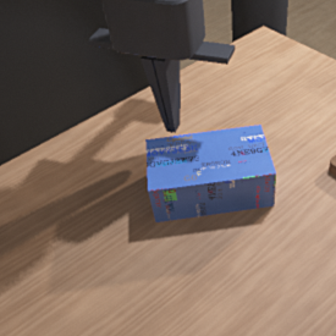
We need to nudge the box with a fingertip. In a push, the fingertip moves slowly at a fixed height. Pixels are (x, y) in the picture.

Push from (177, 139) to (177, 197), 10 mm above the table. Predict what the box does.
It slides, and turns counterclockwise by about 45° (seen from above).

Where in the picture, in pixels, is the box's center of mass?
(209, 172)

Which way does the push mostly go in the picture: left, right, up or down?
down
